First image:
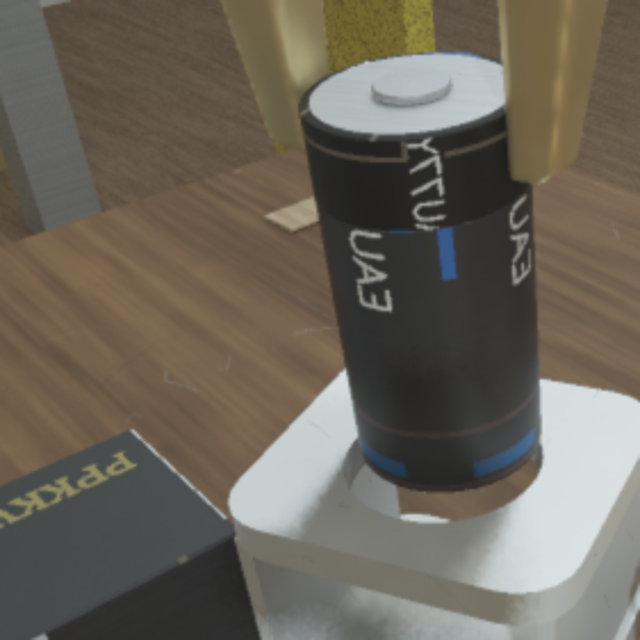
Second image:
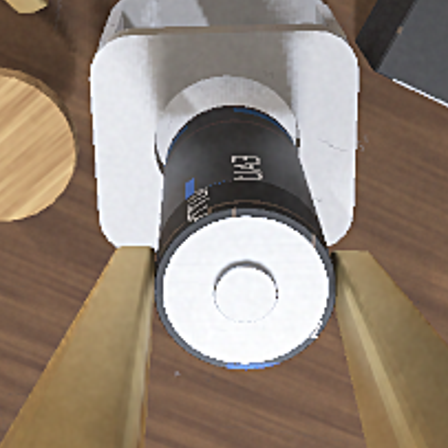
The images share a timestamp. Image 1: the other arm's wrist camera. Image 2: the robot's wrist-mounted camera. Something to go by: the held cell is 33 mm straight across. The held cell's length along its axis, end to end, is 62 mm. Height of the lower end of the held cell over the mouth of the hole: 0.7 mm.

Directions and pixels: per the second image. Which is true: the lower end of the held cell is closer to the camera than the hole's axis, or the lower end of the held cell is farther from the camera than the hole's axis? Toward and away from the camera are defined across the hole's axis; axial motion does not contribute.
farther

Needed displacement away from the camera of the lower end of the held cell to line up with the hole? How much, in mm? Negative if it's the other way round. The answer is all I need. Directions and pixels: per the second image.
-5.9

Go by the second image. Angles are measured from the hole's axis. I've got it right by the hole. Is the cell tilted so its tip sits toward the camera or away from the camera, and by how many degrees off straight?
Tip away from the camera, 2°

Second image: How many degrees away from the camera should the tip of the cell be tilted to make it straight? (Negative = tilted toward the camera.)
-2°
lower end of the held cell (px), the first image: (450, 435)
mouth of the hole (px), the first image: (443, 458)
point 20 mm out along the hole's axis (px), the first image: (433, 359)
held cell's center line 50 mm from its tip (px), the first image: (421, 166)
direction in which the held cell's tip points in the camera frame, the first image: [0.07, 0.73, 0.68]
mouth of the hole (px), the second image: (226, 145)
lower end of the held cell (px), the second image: (232, 168)
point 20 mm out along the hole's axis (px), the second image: (230, 178)
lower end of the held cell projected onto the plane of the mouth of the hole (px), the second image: (232, 167)
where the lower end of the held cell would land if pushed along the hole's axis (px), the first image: (451, 438)
